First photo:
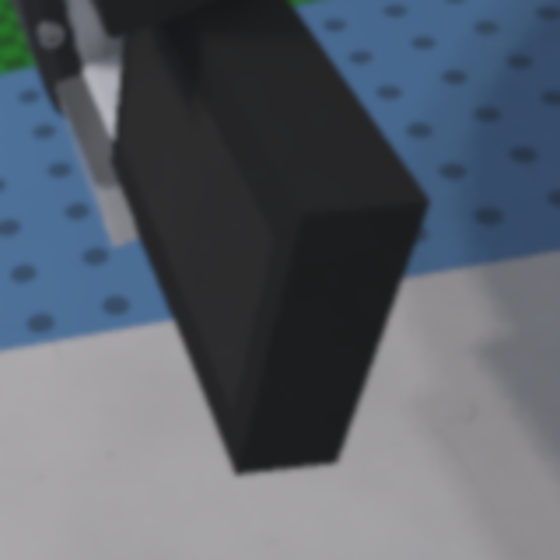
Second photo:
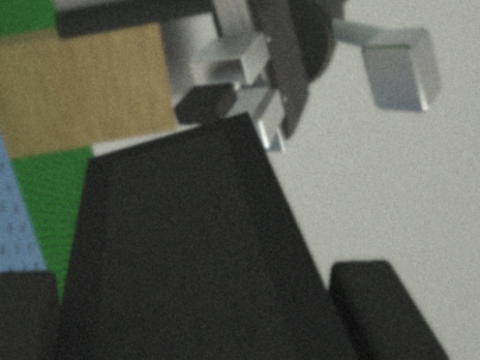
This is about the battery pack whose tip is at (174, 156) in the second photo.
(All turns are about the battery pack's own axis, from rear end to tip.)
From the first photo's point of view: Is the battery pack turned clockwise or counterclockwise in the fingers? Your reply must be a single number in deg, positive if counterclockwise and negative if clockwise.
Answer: -17

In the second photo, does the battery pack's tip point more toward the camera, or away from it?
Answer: Away
